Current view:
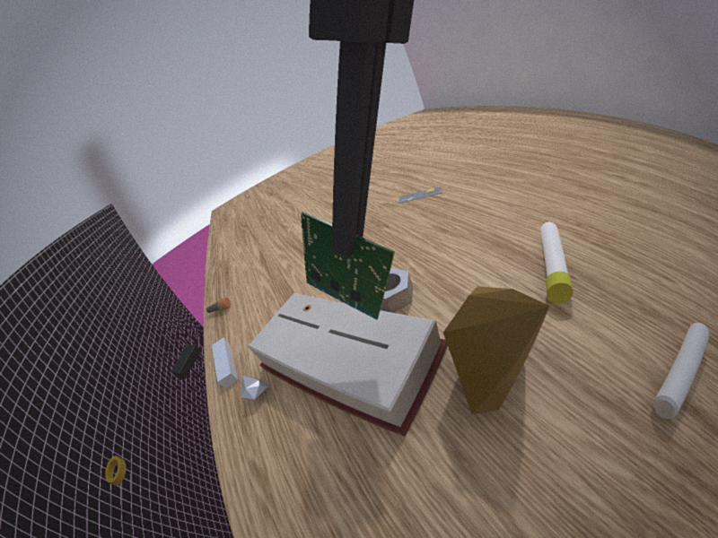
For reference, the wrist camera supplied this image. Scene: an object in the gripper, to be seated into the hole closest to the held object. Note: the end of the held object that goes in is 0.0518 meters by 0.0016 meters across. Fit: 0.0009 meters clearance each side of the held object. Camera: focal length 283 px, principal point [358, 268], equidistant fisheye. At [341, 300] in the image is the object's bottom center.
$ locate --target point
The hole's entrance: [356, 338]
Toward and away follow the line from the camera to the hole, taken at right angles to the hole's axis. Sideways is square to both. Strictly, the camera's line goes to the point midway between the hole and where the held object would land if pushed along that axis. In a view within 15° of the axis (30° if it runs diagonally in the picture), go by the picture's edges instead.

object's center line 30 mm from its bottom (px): [342, 268]
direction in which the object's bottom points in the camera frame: [-0.08, 0.66, 0.75]
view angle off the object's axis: 35°
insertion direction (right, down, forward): [0.33, 0.76, 0.56]
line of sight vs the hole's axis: 44°
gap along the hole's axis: 41 mm
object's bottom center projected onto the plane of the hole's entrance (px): [362, 340]

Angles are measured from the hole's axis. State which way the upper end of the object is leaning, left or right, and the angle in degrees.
Right, 17 degrees

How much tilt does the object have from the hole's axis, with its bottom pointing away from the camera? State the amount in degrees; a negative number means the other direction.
+21

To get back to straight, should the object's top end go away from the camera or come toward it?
Away

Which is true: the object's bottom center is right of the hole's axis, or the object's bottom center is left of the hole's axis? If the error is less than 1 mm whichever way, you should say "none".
right

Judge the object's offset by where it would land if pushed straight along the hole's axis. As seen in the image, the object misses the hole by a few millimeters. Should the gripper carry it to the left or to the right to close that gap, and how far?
To the left, 3 mm

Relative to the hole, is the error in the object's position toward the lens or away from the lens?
Toward the lens

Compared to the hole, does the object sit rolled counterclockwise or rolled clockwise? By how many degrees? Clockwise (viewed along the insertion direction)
0°
